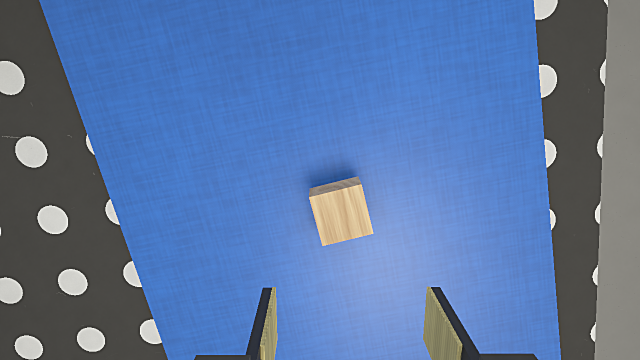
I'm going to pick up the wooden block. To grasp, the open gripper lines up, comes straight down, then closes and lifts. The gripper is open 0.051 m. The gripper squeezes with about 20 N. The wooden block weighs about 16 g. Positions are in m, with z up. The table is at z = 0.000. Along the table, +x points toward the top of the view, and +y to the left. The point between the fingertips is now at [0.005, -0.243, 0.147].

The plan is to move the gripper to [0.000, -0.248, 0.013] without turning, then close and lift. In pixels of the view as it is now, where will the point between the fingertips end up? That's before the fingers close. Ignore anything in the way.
[342, 207]

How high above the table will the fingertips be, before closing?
0.013 m

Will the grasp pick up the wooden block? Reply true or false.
true

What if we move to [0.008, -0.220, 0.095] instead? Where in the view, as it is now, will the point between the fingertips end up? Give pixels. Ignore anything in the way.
[294, 245]

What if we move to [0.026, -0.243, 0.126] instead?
[347, 233]

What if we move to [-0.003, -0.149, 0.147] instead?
[79, 335]

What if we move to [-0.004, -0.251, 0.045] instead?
[350, 230]
